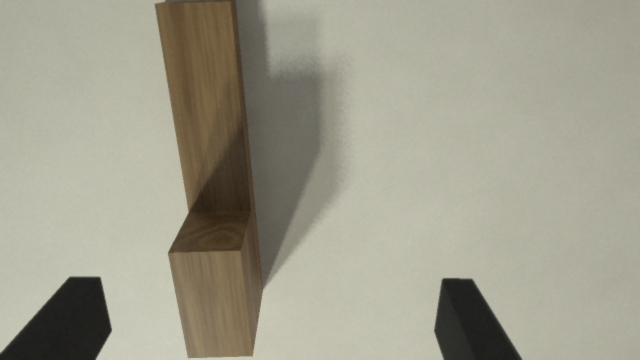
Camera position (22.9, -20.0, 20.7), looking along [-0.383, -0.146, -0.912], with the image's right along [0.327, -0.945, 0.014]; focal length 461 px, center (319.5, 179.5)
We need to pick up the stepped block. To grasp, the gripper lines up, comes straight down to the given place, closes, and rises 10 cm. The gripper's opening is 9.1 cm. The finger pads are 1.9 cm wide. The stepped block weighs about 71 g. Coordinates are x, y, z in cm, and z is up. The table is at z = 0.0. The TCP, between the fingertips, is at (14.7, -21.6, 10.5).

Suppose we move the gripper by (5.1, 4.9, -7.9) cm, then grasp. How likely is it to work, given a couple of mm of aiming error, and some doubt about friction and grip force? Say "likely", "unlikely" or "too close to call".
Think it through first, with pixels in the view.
Open fingertips: (81, 27) and (325, 31)
Their height above the table: 2.6 cm
Way in: clear.
Between the pads: nothing. They close 1.3 cm short of it.
Answer: unlikely
